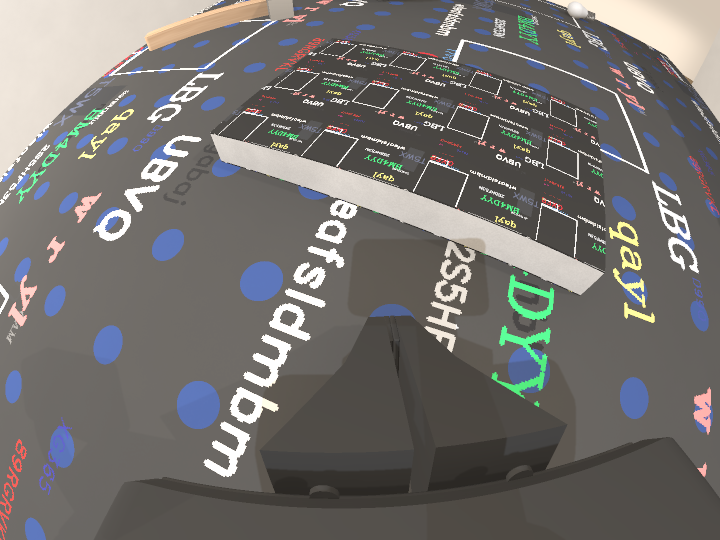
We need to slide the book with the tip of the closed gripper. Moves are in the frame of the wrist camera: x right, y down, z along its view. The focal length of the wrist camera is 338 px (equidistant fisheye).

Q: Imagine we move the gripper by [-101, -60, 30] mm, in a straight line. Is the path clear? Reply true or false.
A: true

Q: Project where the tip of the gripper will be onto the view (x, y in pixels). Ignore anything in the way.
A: [178, 198]
